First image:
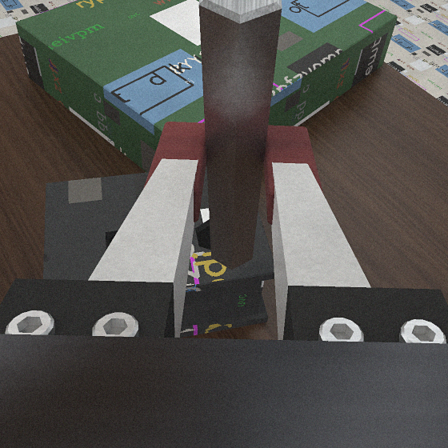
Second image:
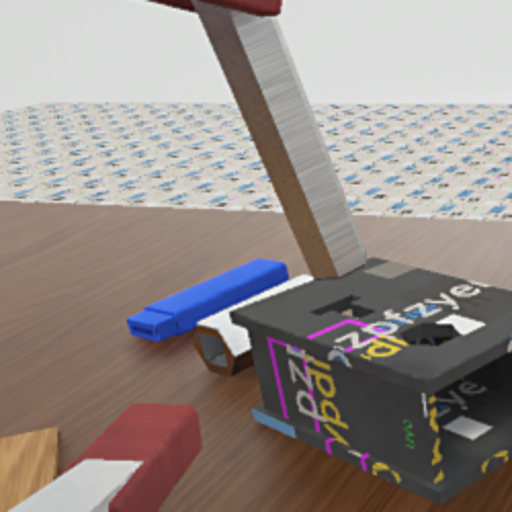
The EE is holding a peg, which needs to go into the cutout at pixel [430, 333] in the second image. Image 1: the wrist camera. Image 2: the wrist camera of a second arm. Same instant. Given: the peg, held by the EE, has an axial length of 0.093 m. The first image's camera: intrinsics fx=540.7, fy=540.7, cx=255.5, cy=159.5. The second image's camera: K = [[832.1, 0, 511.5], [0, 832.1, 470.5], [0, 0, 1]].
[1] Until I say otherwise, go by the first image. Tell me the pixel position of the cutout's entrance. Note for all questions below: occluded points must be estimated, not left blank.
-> [216, 234]

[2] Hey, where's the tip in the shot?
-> [232, 248]

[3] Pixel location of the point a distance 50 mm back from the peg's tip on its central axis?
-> [235, 153]

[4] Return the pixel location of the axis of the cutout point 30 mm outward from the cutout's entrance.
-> [220, 174]

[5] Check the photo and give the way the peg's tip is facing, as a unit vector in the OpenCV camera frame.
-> [-0.05, 0.54, 0.84]

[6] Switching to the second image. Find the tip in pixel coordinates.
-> [341, 267]

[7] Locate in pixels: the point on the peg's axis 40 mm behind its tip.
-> [259, 67]

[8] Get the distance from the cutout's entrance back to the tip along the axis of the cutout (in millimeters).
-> 23 mm

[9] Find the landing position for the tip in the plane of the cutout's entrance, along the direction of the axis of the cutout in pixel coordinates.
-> [357, 367]

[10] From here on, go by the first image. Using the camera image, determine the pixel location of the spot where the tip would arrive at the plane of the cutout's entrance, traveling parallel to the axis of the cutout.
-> [227, 291]

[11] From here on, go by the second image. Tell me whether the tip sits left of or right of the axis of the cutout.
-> Left

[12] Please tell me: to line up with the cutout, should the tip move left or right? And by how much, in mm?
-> Right, 18 mm

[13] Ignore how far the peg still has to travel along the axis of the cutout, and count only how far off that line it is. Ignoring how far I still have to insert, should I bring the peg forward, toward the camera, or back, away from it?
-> I should bring it back.

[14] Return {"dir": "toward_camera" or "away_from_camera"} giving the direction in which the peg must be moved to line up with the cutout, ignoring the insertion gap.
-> {"dir": "away_from_camera"}

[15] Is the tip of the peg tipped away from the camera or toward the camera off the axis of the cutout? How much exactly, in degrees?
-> Away, 4°

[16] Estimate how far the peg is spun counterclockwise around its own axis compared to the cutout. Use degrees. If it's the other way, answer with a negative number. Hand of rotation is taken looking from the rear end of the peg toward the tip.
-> -14

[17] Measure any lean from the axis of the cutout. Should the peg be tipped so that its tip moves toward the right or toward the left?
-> Its tip should move toward the left.

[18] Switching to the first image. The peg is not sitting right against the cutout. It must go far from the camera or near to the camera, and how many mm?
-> Far from the camera, by 22 mm.

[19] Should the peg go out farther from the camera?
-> Yes

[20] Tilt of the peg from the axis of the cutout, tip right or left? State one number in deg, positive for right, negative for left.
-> +2

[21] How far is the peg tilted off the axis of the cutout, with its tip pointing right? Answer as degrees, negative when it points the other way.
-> +2
